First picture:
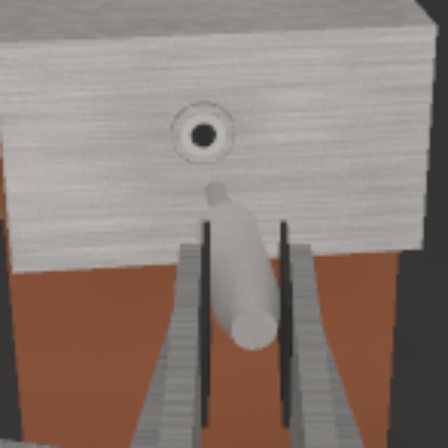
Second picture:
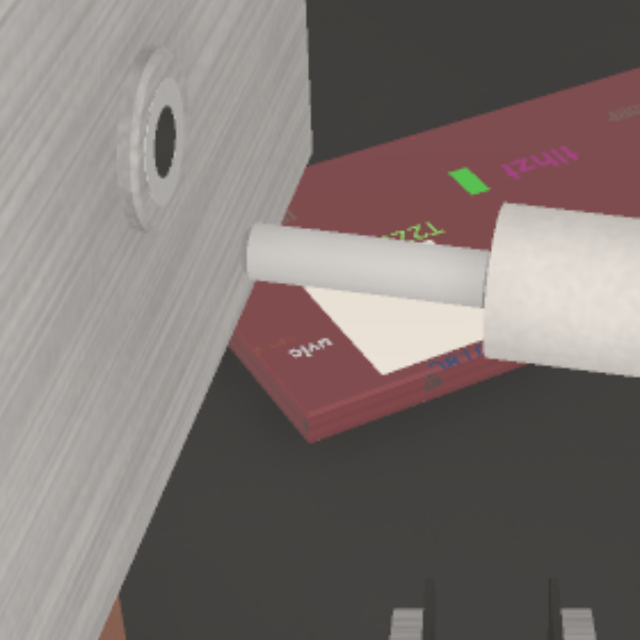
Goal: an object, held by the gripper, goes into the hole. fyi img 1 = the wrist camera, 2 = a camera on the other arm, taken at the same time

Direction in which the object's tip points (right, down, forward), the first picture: [-0.12, -0.44, 0.89]
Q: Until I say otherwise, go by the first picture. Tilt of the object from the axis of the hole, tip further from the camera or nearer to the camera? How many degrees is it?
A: 0.0 degrees
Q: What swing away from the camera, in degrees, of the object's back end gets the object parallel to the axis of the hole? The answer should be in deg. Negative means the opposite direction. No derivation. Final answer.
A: 0.0
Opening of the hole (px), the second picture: [164, 142]
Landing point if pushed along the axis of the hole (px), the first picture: [212, 179]
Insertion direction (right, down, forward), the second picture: [-0.99, -0.14, 0.10]
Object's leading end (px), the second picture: [245, 250]
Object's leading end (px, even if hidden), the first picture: [215, 189]
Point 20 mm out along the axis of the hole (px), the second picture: [458, 176]
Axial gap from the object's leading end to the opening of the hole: 4.5 mm
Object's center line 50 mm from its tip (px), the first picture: [251, 320]
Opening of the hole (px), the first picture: [203, 135]
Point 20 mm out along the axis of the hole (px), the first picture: [215, 177]
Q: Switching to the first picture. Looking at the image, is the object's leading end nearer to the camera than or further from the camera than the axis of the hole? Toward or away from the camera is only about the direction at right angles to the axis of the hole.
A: Further
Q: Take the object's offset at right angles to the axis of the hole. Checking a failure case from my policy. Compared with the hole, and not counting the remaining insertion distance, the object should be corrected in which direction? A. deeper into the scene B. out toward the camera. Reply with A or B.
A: B
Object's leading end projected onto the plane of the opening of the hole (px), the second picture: [183, 242]
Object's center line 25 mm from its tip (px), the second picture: [594, 293]
